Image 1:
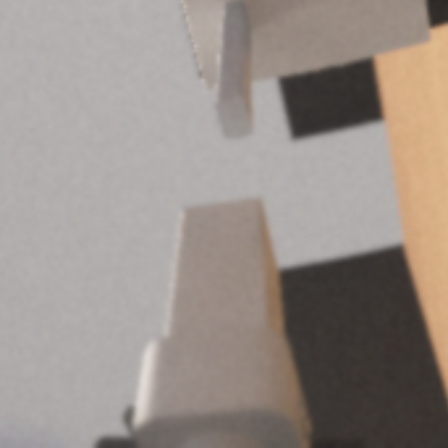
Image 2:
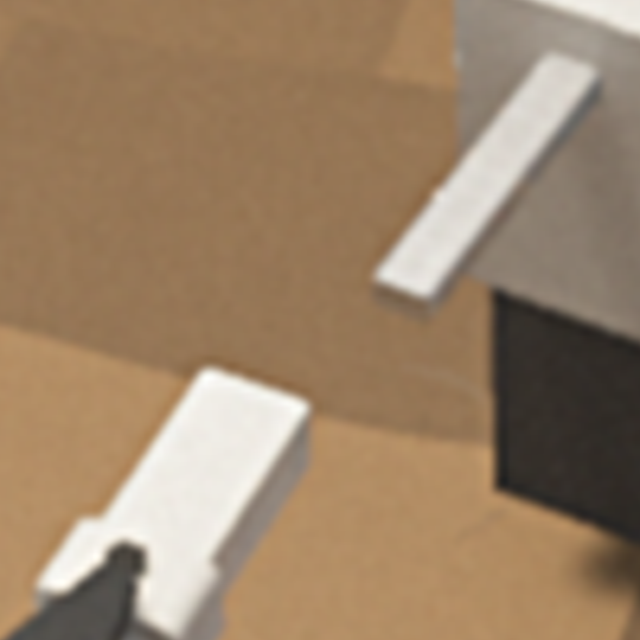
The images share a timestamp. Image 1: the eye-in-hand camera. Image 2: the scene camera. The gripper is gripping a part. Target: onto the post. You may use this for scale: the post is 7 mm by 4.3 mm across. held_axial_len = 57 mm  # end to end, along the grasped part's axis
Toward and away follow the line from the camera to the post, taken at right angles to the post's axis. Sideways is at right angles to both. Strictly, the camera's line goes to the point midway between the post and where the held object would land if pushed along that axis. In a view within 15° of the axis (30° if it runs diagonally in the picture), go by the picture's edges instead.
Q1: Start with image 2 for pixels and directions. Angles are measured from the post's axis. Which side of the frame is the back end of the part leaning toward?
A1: Right
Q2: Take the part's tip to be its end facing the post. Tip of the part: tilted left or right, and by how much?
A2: Left by 4°
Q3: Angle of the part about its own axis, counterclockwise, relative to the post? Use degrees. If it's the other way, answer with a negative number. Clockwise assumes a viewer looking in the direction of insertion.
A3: -1
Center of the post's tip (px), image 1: (233, 118)
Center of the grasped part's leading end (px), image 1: (231, 240)
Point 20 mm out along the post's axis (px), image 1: (231, 201)
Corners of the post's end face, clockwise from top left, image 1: (213, 100), (243, 95), (253, 135), (224, 140)
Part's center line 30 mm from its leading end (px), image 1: (228, 437)
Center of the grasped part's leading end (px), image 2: (259, 415)
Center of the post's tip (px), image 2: (401, 300)
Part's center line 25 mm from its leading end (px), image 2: (147, 585)
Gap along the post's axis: 22.2 mm
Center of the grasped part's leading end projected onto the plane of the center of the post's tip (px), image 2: (364, 280)
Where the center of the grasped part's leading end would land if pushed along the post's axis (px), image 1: (234, 144)
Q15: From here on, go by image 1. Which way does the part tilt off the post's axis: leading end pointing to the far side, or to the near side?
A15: Far side
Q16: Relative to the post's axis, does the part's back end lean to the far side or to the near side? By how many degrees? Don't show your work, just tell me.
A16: Near side, 4°
